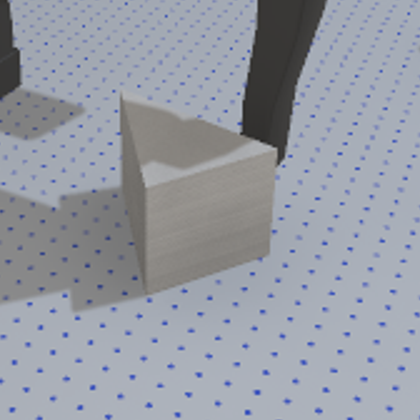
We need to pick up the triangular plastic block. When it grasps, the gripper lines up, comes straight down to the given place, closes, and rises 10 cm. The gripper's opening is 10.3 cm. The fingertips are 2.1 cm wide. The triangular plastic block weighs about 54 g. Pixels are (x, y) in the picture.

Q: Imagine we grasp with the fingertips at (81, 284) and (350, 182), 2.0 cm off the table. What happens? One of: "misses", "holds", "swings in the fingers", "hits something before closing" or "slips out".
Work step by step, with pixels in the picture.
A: Way in: clear.
The fingers overlap it by 2.1 cm from their tips.
Width at the pads: 4.6 cm
Once gripped, the pads press on it head-on.
Weight: about 54 g
Center of mass: (177, 192), 2.0 cm horizontally from the middle of where it's gripped
The pads can hold that.
Answer: holds
